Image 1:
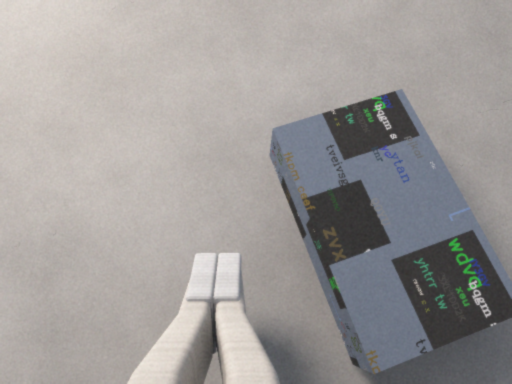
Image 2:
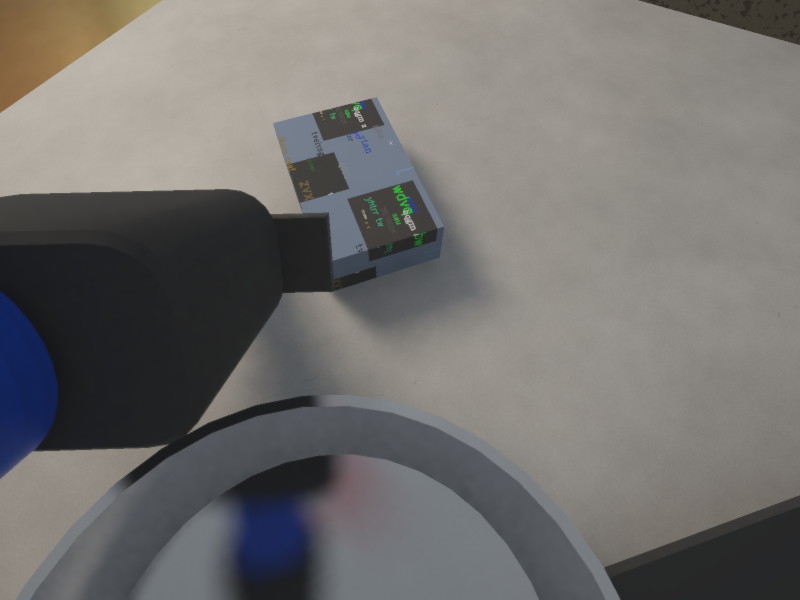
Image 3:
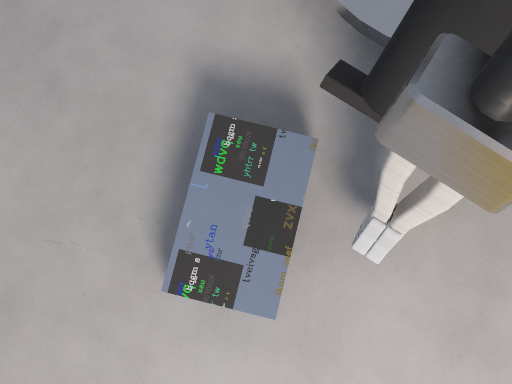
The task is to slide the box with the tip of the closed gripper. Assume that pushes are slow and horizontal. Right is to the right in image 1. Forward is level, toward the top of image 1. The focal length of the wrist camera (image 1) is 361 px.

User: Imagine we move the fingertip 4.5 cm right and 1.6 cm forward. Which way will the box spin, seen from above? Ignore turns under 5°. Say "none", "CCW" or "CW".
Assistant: none

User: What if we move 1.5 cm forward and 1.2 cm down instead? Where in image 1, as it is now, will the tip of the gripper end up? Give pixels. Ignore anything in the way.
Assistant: [223, 241]

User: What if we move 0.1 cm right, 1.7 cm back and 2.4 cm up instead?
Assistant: [212, 340]
